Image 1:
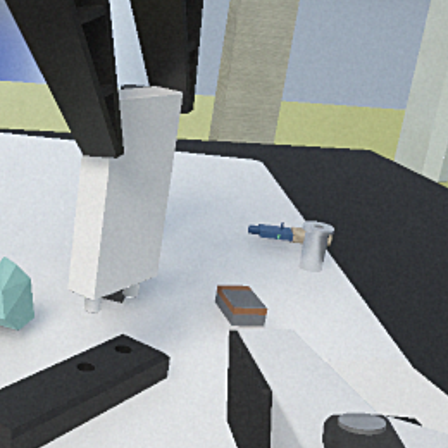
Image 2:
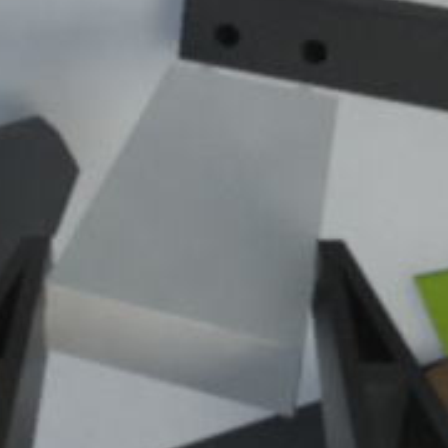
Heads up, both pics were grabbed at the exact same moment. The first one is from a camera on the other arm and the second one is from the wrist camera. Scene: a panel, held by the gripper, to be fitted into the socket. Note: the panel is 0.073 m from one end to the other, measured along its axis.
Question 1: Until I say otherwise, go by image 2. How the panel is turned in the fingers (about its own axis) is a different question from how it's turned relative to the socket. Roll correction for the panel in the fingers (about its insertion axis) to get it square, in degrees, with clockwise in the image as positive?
-5°
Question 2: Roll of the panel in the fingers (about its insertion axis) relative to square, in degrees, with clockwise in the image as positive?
5°
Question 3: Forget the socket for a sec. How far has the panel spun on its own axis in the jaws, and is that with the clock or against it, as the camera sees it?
5 degrees with the clock
